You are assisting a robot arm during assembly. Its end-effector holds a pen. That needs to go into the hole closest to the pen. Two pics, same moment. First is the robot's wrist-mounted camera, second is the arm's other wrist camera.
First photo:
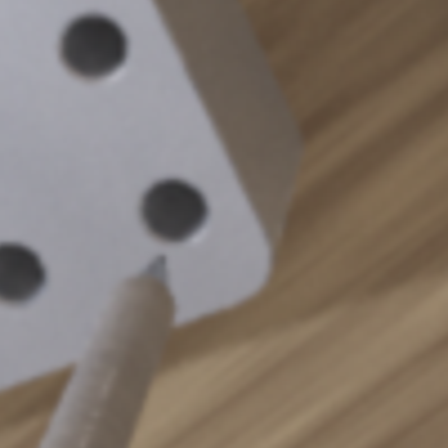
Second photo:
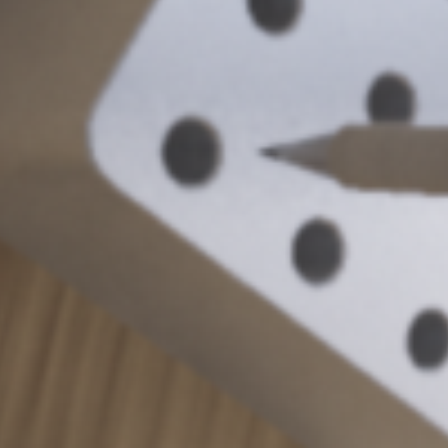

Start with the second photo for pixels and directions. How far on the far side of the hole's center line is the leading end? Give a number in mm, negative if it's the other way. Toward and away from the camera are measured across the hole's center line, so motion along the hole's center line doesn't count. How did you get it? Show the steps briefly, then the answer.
The second photo: leading end at (260, 152), hole at (192, 152)
The first photo: leading end at (162, 257), hole at (174, 212)
Let g be the gap along the axis, d the offset away from the second photo's camera, and s the offset downward in the second photo
s ≈ 0.2 mm
In the second photo it looks 8.1 mm out along the axis: 0.58 g + 0.82 d = 8.1
In the first photo it looks 0.7 mm across the axis (right is positive): -0.99 d + 0.16 s = 0.7
Solving: g = 14.9 mm, d = -0.7 mm
Answer: -0.7
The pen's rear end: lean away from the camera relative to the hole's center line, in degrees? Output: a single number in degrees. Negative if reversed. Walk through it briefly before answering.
If it were straight, the pen would be seen about 37° from end-on
It's seen about 38° from end-on
Its rear end leans 38 - 37 = 1° farther from the camera, so its leading end points closer to the camera
Answer: 1
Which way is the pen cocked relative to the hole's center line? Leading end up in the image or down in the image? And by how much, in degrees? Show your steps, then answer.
Leading end at (260, 152)
30 mm back along its center line: (429, 160)
If it were straight, that would be at (427, 146)
The difference has a component of 13.9 px down in the image
At about 9.04 px/mm, that's 13.9 / 9.04 = 1.5 mm
Its rear end leans asin(1.5 / 30) = 3° that way, so its leading end points up in the image
Answer: 3 degrees up
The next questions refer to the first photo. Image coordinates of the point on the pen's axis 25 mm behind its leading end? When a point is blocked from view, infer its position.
(131, 332)
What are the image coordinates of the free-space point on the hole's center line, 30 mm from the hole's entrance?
(136, 304)
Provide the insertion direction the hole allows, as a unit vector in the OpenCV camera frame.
[0.22, -0.30, 0.93]
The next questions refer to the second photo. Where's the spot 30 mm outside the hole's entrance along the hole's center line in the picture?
(345, 147)
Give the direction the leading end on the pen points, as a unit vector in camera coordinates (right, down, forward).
[-0.75, -0.04, 0.66]
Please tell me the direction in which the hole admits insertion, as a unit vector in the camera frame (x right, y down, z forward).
[-0.74, 0.01, 0.67]
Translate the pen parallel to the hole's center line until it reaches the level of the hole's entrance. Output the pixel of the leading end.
(188, 154)
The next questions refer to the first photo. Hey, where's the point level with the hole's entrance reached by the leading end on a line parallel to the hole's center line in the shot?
(179, 213)
